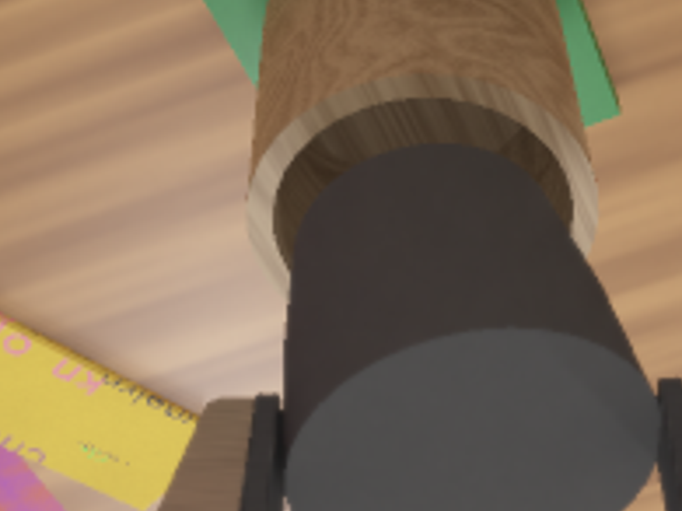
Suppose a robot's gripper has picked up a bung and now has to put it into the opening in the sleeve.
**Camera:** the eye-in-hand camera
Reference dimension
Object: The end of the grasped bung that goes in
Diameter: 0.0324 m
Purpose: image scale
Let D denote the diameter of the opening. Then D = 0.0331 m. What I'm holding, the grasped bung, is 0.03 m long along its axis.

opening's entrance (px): [424, 223]
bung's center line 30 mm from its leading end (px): [476, 466]
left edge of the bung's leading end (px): [294, 269]
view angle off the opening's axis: 39.3°
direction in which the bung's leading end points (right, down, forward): [-0.17, -0.67, 0.72]
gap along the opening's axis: 0.0062 m
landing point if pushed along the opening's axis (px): [423, 214]
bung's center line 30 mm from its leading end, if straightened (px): [439, 469]

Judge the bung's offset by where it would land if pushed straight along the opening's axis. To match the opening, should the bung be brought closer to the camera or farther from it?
Farther

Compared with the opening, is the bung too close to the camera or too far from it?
Too close

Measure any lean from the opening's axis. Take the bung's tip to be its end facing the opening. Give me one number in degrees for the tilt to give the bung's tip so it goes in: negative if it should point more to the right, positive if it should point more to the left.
-6.4°

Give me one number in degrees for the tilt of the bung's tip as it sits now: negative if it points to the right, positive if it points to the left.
+6.4°
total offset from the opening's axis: 0.0013 m
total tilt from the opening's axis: 6.4°
